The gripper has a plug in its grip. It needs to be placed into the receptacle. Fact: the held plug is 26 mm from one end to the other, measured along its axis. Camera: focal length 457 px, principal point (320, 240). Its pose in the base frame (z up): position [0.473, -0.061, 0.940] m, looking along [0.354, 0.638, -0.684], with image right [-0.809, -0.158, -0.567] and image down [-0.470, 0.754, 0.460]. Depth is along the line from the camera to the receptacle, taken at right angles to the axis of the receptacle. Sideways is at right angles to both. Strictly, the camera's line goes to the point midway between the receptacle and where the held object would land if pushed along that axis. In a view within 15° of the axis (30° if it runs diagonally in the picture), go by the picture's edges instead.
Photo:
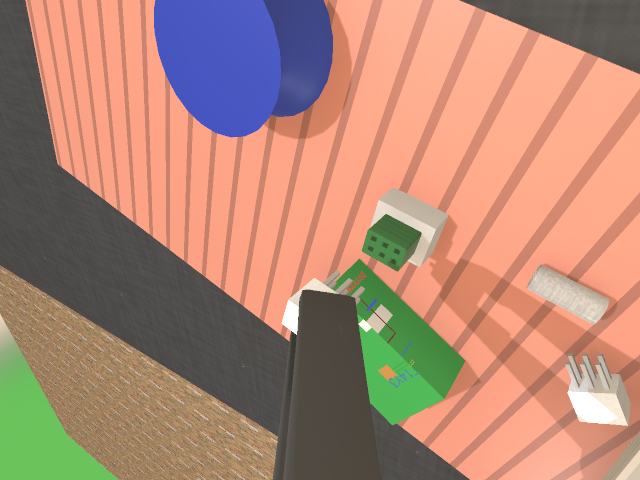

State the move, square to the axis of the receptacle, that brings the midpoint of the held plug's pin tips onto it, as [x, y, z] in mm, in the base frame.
[-0.3, -0.9, 0.0]
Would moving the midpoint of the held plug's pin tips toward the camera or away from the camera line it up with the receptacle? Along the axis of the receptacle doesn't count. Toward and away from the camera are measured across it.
toward
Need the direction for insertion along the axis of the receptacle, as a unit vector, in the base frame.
[0.00, 0.00, -1.00]
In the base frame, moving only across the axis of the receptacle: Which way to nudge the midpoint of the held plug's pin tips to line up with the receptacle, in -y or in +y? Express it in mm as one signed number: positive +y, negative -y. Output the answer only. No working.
-0.9
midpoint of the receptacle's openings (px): (383, 250)
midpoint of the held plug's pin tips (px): (348, 285)
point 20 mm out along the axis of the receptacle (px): (356, 277)
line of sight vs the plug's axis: 45°
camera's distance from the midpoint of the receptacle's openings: 17.5 cm
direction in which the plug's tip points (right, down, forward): [0.55, -0.41, 0.72]
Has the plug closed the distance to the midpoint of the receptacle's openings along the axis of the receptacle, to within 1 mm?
no
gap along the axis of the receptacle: 24.5 mm
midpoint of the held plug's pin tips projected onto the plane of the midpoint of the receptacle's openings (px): (381, 251)
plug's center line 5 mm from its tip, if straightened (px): (340, 293)
